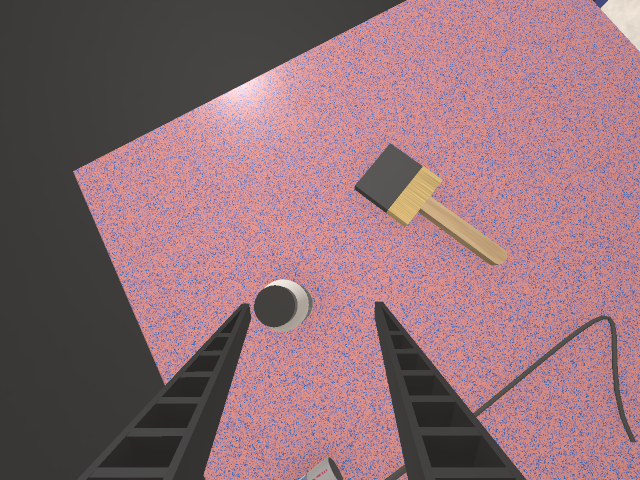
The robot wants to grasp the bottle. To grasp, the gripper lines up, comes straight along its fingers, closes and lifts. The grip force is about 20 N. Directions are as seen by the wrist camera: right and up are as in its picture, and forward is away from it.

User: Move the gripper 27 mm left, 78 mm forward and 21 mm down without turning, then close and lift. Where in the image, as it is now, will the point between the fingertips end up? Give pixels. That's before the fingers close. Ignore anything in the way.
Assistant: [282, 314]

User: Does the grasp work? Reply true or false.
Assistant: true
